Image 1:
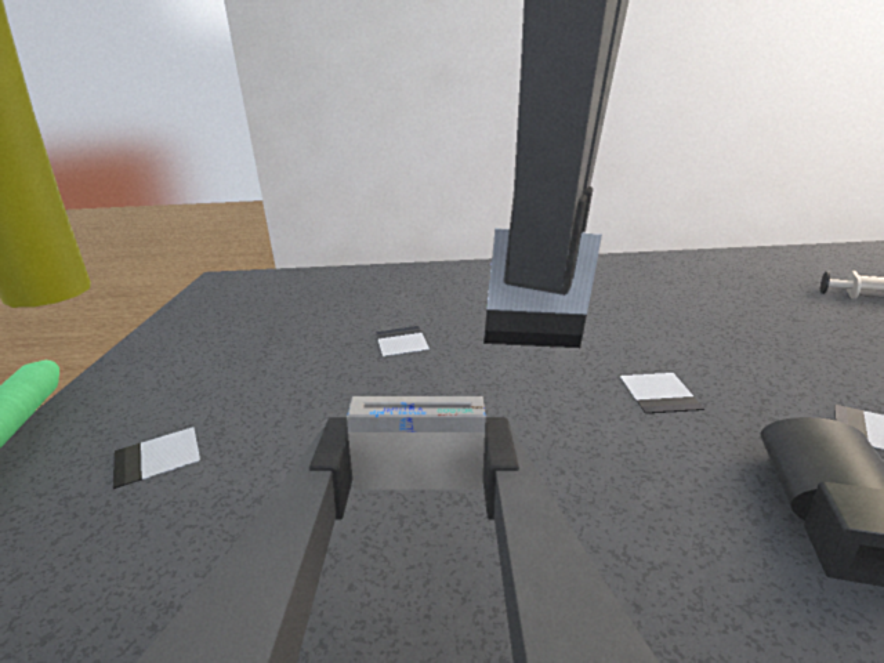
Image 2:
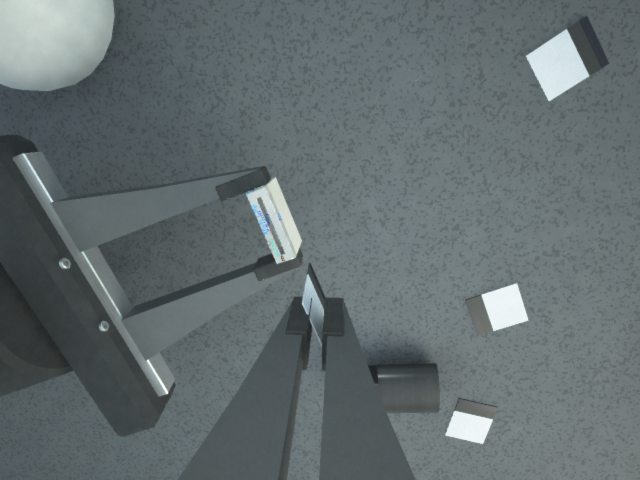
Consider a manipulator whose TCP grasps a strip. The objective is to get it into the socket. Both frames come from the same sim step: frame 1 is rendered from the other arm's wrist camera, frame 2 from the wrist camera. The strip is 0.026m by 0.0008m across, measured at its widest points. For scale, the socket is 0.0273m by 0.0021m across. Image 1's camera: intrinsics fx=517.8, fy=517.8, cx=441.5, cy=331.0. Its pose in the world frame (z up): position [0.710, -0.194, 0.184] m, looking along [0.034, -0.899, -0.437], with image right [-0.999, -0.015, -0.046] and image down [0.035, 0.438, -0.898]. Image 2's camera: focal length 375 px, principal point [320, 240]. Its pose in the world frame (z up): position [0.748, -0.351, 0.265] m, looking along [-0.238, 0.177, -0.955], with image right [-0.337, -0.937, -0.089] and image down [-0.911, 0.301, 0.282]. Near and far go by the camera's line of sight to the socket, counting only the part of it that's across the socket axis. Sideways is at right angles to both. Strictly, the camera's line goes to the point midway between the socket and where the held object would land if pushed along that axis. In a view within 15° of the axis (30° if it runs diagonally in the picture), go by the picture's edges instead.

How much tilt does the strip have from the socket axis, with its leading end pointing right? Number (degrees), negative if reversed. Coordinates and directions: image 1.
-3
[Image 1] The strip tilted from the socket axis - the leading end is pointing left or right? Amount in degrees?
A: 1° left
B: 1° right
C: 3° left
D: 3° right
C
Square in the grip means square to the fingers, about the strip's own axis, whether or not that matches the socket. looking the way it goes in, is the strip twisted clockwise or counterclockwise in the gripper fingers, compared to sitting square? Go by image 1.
counterclockwise
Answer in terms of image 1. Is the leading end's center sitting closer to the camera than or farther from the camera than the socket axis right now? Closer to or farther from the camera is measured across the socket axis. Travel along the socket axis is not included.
farther
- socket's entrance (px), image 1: [416, 405]
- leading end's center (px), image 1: [531, 345]
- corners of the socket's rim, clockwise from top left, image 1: [363, 402], [470, 402], [470, 407], [362, 407]
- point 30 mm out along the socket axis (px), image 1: [414, 295]
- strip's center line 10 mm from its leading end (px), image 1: [536, 311]
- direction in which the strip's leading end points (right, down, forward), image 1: [-0.05, 0.90, 0.44]
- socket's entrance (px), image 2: [271, 226]
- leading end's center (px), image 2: [320, 289]
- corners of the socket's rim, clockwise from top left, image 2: [256, 198], [260, 197], [285, 253], [280, 255]
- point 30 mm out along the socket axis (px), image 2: [254, 251]
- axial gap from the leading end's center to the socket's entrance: 10.5 mm
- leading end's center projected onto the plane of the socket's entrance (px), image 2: [322, 278]
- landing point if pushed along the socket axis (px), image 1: [528, 379]
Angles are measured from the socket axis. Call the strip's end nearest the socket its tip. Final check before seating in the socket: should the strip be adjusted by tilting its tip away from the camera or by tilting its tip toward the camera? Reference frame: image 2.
It should be adjusted by tilting its tip 2° away from the camera.
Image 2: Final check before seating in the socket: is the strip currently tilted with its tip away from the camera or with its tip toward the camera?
It is tilted with its tip 2° toward the camera.
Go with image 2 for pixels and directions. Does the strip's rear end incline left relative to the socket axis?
no
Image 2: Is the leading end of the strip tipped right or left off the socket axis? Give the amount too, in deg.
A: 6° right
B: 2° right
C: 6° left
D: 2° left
D
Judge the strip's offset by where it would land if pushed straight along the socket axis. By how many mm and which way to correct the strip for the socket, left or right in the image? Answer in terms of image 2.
29.5 mm left
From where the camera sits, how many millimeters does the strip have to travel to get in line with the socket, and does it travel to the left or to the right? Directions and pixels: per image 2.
29.5 mm, to the left
